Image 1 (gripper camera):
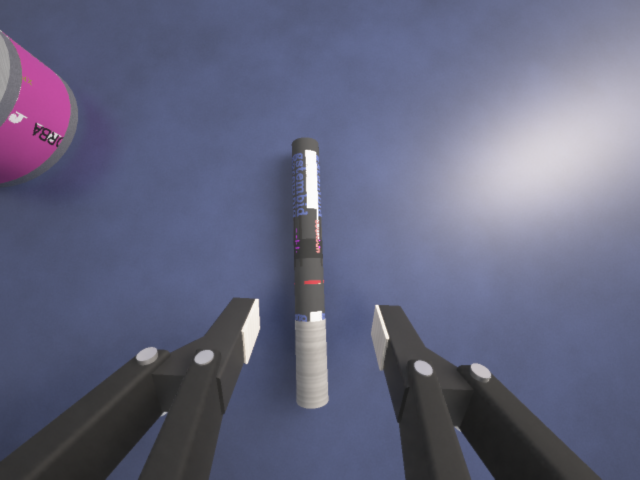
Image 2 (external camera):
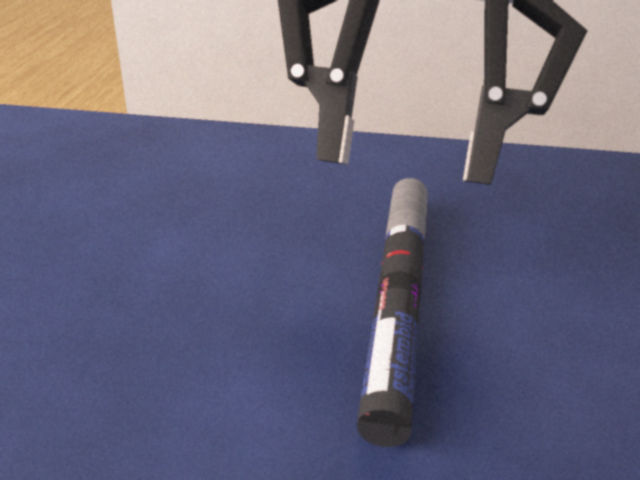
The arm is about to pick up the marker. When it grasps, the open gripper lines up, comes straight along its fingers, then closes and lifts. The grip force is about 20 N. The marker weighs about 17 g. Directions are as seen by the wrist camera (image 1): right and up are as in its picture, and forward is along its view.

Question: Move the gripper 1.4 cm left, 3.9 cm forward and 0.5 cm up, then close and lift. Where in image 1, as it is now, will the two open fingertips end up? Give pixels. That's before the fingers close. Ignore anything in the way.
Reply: (251, 284) and (332, 288)

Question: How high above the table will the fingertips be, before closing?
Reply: 0.6 cm

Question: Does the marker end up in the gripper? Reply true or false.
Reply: true
